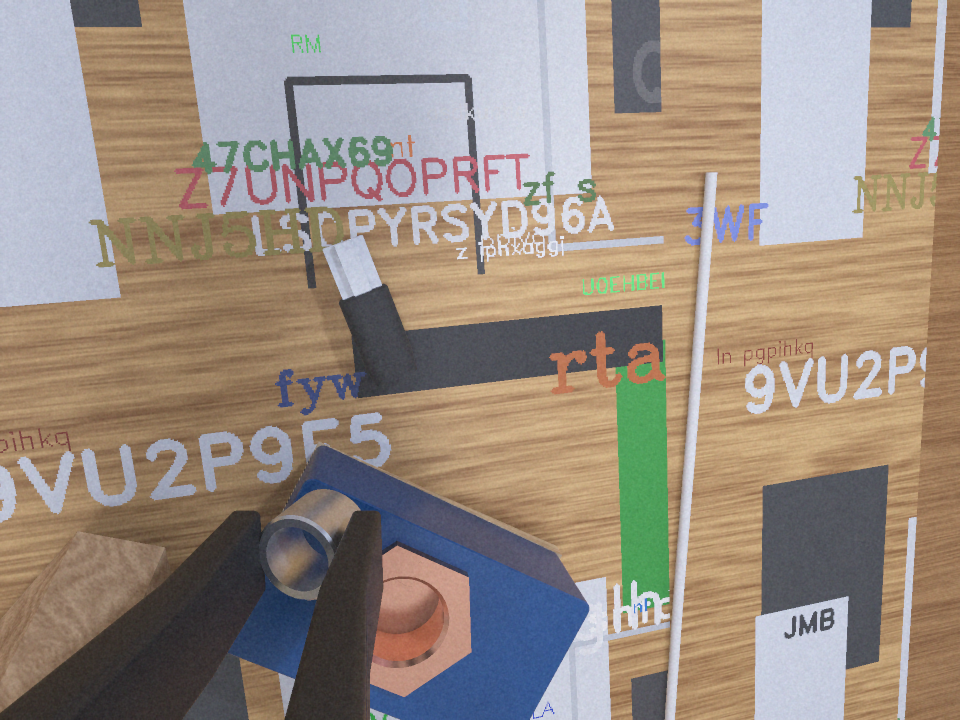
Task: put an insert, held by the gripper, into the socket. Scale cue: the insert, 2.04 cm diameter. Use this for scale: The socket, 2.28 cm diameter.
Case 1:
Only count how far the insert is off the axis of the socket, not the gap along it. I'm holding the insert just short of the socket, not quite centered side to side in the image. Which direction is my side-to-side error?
Leftward.

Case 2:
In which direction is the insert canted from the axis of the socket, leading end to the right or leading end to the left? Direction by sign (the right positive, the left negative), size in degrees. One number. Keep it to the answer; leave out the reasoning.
+24

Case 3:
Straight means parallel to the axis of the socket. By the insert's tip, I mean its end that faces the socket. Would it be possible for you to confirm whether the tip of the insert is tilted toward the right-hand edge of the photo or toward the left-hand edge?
It is tilted toward the right-hand edge.

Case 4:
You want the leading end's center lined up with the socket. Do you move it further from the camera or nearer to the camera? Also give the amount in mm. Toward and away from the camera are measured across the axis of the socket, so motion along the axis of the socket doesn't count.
further, 27.7 mm

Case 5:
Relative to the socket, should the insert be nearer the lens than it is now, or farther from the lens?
Farther

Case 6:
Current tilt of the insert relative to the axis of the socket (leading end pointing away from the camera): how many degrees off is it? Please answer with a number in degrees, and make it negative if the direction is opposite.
-7

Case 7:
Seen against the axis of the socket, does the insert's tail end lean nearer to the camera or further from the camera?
further

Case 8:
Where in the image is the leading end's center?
(330,528)

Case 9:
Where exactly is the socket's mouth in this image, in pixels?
(400,622)

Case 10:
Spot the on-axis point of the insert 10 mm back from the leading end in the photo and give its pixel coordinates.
(308,548)

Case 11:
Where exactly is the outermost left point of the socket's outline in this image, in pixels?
(356,623)

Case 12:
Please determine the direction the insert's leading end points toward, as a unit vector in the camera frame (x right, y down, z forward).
[0.26, -0.21, 0.94]

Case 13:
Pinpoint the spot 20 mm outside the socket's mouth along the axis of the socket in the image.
(403,667)

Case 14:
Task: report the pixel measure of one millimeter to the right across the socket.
3.9

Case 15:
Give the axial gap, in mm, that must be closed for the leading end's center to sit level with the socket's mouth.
5.9 mm

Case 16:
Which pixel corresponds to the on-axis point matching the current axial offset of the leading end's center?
(401,634)

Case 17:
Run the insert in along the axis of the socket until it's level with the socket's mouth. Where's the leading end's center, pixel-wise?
(331,519)
